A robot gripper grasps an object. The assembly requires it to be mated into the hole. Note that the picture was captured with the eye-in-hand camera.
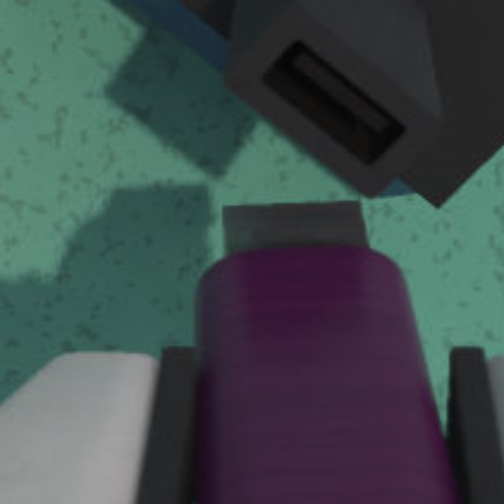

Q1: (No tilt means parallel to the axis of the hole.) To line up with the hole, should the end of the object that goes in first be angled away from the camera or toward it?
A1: away
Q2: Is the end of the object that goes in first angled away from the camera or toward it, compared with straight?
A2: toward
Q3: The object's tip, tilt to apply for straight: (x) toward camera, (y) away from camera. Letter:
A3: y
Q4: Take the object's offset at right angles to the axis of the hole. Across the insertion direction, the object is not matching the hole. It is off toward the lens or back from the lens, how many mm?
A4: Back from the lens, 11 mm.
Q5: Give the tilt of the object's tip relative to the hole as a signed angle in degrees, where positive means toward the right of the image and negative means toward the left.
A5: -5°
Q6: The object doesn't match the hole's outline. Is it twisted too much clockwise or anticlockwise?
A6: anticlockwise
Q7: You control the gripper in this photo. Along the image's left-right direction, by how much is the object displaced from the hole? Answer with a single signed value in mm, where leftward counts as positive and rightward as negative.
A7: +3 mm
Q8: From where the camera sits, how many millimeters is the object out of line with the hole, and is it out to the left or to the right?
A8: 3 mm, to the left
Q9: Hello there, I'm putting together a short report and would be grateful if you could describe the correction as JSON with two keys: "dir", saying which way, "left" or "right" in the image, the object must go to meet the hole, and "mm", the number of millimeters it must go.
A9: {"dir": "right", "mm": 3}
